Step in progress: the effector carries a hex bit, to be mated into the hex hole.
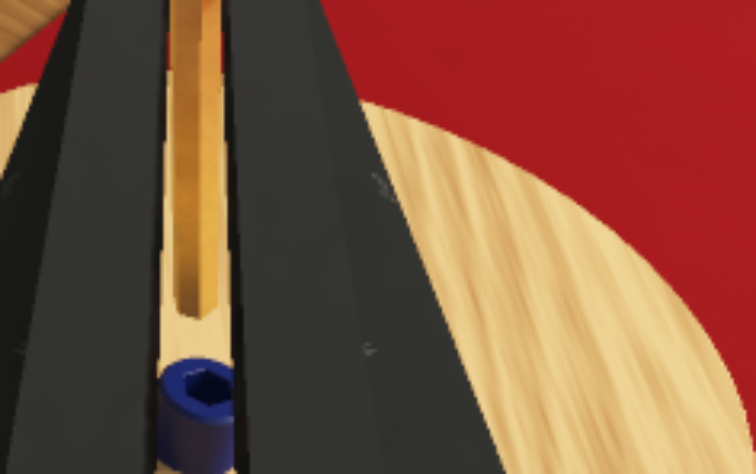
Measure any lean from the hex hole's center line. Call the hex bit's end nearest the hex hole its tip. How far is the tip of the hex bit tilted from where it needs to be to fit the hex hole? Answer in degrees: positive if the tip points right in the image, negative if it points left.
+8°

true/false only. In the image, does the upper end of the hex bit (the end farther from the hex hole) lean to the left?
true

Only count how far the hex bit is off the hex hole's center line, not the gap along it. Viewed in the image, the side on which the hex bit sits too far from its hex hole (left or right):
Left

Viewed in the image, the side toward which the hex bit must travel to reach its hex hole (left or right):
Right

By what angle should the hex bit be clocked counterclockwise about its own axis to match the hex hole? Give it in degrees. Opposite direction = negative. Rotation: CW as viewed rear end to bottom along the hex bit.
-9

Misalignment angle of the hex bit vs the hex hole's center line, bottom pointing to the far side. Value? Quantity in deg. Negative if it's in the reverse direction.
20

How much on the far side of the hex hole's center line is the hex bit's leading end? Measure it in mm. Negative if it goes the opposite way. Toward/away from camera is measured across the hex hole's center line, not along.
4

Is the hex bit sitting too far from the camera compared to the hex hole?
Yes

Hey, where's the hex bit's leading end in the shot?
(195,302)

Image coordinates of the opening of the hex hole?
(207,386)

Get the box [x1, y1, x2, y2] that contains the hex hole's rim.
[183, 369, 231, 404]

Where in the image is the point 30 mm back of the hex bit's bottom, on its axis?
(195,67)

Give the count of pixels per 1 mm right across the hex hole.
11.9

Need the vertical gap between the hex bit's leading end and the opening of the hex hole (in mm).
5 mm

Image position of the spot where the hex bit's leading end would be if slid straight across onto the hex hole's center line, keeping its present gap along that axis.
(218,340)

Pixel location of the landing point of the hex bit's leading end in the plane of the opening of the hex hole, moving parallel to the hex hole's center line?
(184,347)
